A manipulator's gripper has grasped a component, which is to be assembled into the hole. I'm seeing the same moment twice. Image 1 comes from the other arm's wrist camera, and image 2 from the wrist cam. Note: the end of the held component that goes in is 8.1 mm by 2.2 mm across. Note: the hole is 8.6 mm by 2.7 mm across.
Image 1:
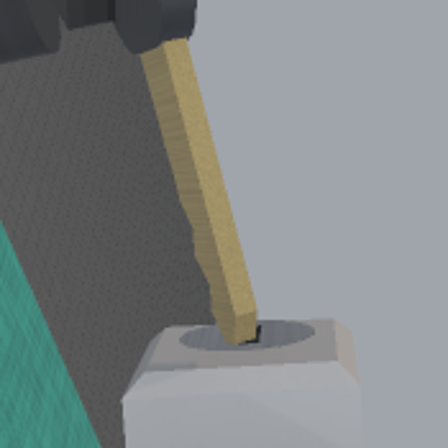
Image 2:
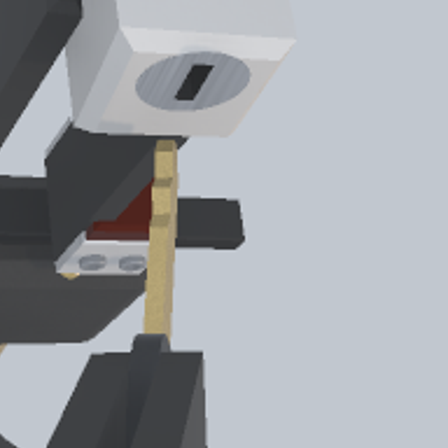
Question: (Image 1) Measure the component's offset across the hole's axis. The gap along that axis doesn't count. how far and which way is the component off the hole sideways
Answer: 0.7 mm left
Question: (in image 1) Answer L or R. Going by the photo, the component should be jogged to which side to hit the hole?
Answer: R
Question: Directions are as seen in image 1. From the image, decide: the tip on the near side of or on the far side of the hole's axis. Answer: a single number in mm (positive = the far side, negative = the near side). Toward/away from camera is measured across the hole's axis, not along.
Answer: -12.1
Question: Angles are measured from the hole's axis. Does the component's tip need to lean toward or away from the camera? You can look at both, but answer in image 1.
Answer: It needs to lean away from the camera.
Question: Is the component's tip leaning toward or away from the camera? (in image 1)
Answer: It's leaning toward the camera.
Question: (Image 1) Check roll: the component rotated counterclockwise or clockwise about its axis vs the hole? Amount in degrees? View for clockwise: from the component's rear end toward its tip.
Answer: counterclockwise, 23°
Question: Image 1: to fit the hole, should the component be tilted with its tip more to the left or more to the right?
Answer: left
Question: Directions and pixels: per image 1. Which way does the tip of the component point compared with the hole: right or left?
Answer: Right
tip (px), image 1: (240, 340)
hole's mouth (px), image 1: (247, 334)
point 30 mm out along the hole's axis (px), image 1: (229, 44)
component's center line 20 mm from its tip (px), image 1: (186, 135)
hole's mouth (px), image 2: (193, 82)
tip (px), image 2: (167, 145)
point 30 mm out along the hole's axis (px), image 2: (230, 312)
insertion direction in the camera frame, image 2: [-0.19, -0.91, 0.37]
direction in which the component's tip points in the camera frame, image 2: [-0.03, -0.88, 0.48]
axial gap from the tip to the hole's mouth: 2.2 mm
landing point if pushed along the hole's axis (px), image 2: (165, 130)
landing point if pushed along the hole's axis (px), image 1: (241, 363)
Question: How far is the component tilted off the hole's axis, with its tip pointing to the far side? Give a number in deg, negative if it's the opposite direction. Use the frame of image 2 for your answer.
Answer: +6
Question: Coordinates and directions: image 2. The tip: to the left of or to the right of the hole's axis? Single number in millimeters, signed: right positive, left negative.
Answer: -4.4
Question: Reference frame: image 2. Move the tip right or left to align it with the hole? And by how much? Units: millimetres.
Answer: right, 4.4 mm
